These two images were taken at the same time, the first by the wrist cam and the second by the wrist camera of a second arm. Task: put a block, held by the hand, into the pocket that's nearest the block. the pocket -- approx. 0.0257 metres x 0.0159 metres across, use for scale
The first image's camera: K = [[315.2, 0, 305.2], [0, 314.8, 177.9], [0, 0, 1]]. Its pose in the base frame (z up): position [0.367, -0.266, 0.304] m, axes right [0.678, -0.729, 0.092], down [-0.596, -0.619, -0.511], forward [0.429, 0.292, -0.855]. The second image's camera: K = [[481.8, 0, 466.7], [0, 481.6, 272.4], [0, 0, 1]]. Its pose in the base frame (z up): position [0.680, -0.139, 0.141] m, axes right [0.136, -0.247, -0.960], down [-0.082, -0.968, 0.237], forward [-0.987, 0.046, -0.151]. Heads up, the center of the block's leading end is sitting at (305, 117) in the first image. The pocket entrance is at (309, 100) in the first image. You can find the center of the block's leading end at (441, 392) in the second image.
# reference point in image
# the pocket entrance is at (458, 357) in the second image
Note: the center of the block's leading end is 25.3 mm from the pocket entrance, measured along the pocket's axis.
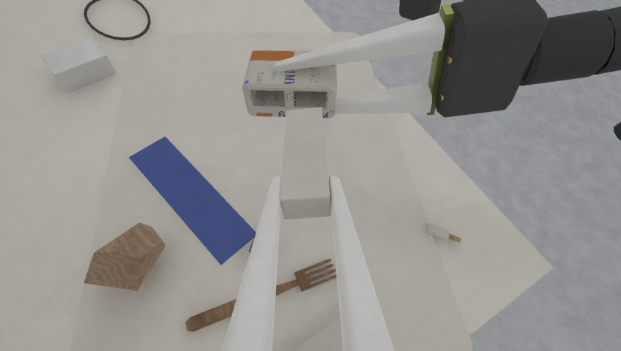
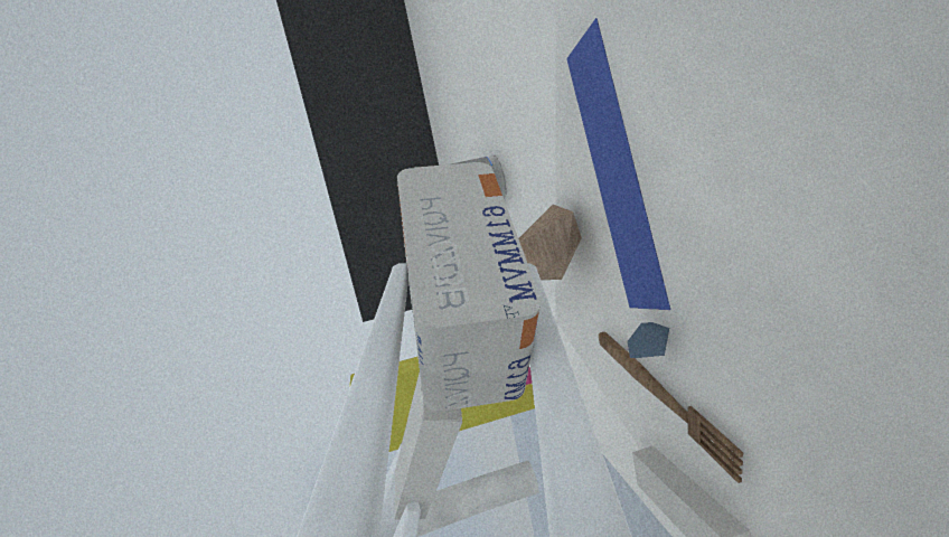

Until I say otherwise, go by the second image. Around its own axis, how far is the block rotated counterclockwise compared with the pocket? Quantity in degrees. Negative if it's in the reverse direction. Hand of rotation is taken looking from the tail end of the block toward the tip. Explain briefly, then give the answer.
Across its tip, its midline runs from (423, 391) to (458, 393)
Matched to the pocket, that would run from (423, 392) to (458, 391)
So it's rolled about 5° counterclockwise
=> 5
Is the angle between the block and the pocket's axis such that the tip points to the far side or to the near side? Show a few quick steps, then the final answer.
Tip at (441, 392)
50 mm back along its center line: (421, 456)
If it were straight, that would be at (443, 447)
The difference has a component of 9.2 px to the near side
At about 2.12 px/mm, that's 9.2 / 2.12 = 4.3 mm
Its tail end leans asin(4.3 / 50) = 5° that way, so its tip points to the far side
=> far side
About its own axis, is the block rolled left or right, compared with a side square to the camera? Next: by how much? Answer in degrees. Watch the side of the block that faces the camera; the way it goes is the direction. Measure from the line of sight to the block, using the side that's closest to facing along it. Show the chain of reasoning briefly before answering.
Across its tip, its midline runs from (423, 391) to (458, 393)
Square to the camera, that would run from (423, 386) to (458, 397)
So it's rolled about 17° right
=> right, 17°
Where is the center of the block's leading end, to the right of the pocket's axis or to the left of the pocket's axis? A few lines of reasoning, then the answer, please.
Tip at (441, 392), pocket at (458, 357)
Gap along the axis ≈ 25.3 mm
Pushed straight in, it lands at (439, 355)
Its miss has a component of 19.0 px left
Scale that way ≈ 2.84 px/mm
Offset = 19.0 / 2.84 = 6.7 mm
=> left
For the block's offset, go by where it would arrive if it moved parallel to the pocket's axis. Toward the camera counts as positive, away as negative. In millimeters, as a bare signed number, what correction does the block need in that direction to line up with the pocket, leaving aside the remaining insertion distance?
1.2
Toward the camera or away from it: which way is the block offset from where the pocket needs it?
Away
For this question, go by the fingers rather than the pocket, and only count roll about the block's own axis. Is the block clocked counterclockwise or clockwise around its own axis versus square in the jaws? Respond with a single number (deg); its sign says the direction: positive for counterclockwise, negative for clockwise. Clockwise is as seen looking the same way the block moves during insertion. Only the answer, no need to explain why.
5
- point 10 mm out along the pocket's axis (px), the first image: (308, 109)
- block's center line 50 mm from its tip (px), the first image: (305, 162)
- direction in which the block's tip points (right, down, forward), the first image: [-0.01, -0.67, 0.74]
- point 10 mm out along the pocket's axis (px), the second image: (458, 372)
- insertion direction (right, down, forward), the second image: [0.01, -0.70, -0.72]
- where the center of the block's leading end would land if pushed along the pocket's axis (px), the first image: (306, 94)
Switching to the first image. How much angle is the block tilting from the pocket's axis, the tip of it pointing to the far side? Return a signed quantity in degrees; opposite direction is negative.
13
